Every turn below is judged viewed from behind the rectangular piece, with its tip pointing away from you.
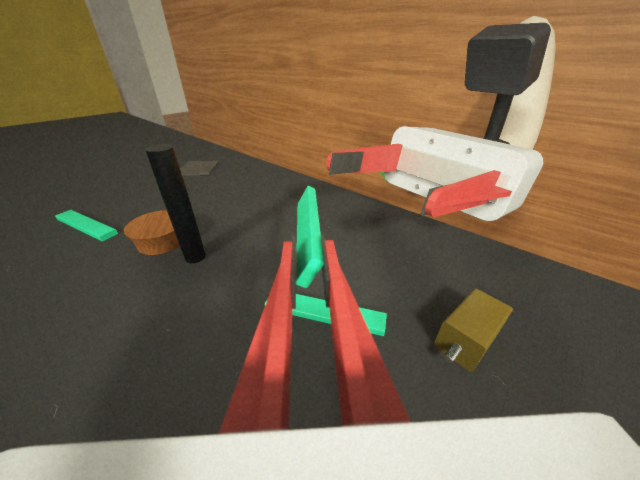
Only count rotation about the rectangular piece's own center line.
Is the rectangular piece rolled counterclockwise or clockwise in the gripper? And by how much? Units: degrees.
30° clockwise

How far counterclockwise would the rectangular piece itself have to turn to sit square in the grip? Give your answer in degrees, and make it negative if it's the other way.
30
